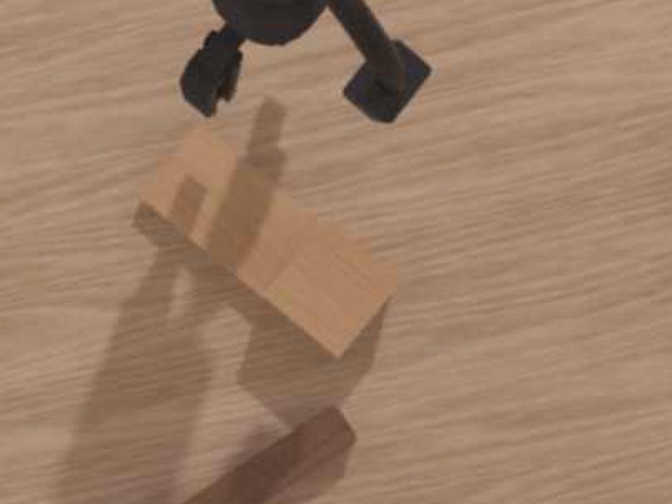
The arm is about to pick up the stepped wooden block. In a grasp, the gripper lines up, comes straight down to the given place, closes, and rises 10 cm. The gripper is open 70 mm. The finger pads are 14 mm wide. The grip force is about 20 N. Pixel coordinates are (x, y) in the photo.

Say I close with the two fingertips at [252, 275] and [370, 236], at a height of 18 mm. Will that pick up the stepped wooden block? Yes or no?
No
